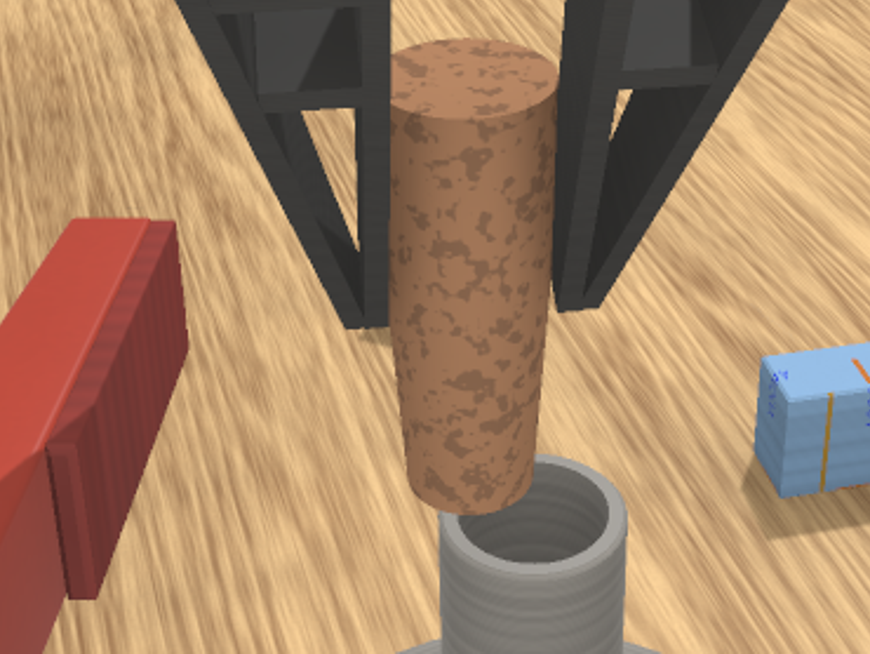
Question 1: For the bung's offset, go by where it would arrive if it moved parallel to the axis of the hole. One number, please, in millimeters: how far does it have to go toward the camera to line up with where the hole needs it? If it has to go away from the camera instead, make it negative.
-8 mm
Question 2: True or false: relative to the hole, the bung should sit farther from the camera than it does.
True
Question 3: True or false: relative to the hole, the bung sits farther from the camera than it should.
False
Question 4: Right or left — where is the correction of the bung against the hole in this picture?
Right
